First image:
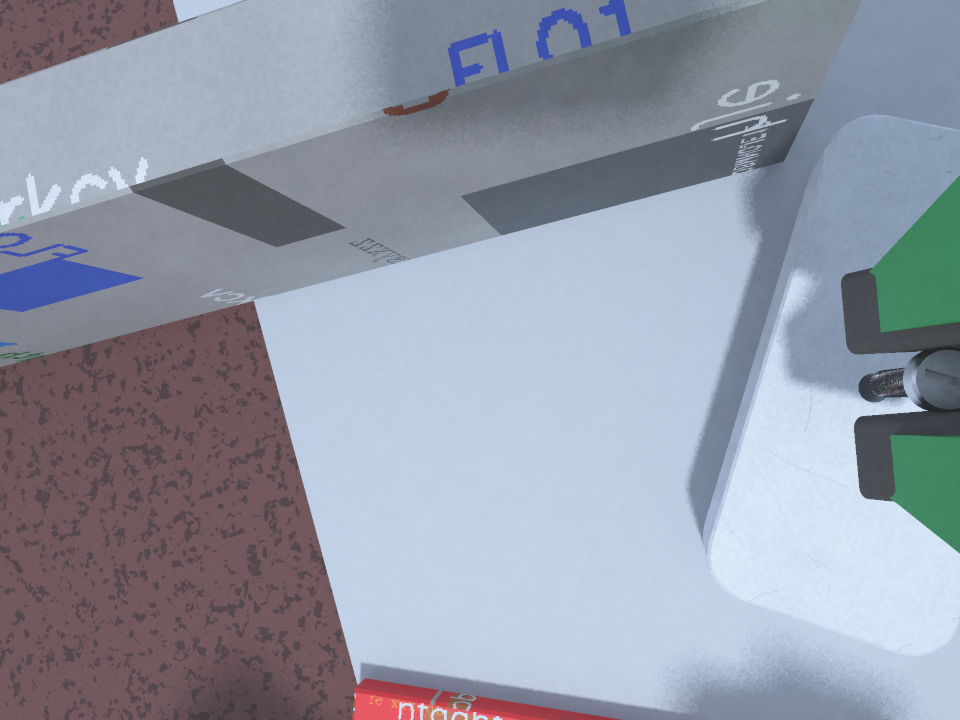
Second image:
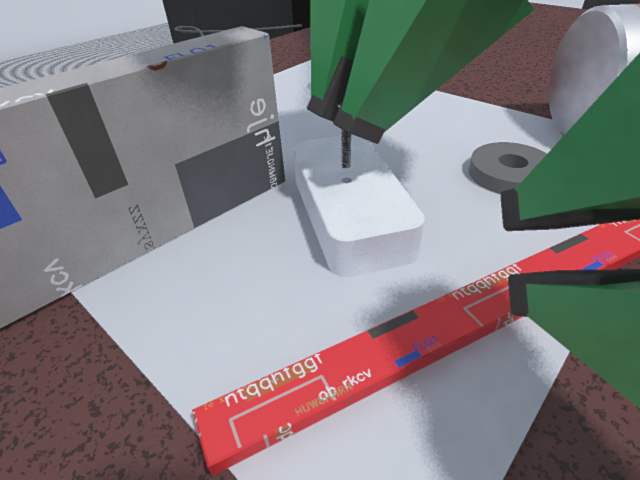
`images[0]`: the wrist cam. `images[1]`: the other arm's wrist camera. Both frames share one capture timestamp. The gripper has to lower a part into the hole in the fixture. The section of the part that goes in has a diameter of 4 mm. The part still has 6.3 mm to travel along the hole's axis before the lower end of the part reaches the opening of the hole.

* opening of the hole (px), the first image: (874, 387)
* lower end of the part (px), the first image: (884, 383)
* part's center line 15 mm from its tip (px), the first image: (916, 381)
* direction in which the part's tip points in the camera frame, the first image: [0.20, 0.05, 0.98]
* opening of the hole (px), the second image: (346, 180)
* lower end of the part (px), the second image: (345, 166)
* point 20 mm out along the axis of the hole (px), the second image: (346, 137)
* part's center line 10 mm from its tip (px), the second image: (346, 144)
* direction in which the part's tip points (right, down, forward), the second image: [0.03, 0.77, 0.64]
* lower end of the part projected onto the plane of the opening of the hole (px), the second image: (345, 179)
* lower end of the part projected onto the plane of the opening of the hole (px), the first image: (873, 384)
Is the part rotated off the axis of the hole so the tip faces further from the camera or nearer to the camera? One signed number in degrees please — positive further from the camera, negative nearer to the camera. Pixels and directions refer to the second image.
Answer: -1
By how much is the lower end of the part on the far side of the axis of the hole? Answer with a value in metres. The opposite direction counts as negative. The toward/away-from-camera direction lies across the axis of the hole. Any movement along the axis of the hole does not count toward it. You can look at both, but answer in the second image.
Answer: 0.0004
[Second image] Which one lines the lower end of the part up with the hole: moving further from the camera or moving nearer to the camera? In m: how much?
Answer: nearer, 0.0004 m
